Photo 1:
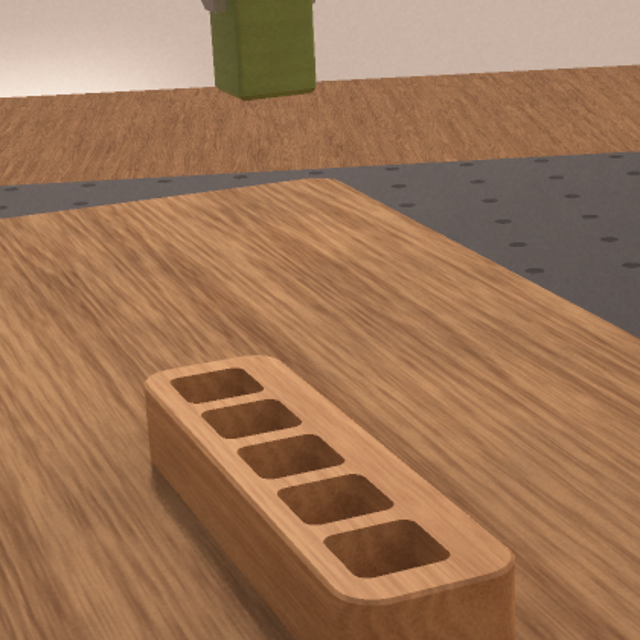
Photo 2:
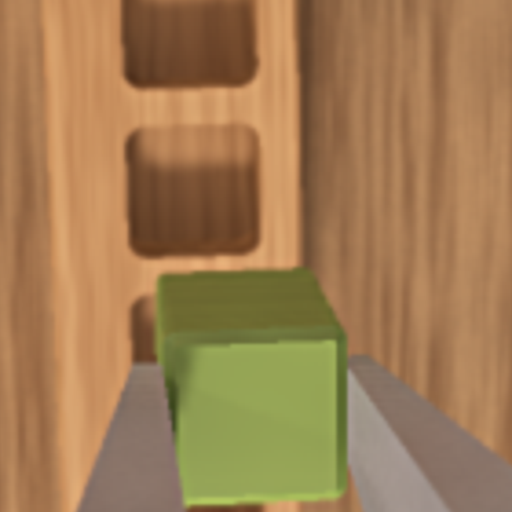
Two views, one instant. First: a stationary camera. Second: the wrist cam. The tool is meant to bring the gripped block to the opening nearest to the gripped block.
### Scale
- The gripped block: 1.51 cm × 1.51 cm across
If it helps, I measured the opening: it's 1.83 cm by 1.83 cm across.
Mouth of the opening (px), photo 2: [193, 191]
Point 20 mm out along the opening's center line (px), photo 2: [202, 220]
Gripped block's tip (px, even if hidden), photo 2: [235, 345]
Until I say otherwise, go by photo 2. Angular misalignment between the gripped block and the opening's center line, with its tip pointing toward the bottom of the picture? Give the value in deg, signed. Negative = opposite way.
0
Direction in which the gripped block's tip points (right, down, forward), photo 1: [0.04, 0.93, 0.37]
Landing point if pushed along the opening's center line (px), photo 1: [287, 453]
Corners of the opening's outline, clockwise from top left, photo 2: [124, 126], [260, 122], [262, 255], [128, 259]
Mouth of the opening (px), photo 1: [290, 455]
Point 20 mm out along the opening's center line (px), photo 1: [284, 363]
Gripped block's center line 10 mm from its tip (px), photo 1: [262, 36]
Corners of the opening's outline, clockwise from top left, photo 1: [232, 448], [314, 432], [349, 463], [263, 481]
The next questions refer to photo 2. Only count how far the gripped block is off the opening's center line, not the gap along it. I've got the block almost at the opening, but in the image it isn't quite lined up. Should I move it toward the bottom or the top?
top
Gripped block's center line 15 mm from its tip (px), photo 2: [249, 391]
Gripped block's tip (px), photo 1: [265, 91]
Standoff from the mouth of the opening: 73.0 mm
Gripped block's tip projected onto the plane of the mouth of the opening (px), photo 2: [195, 201]
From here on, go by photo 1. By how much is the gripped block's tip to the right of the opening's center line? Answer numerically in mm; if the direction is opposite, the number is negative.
-0.6
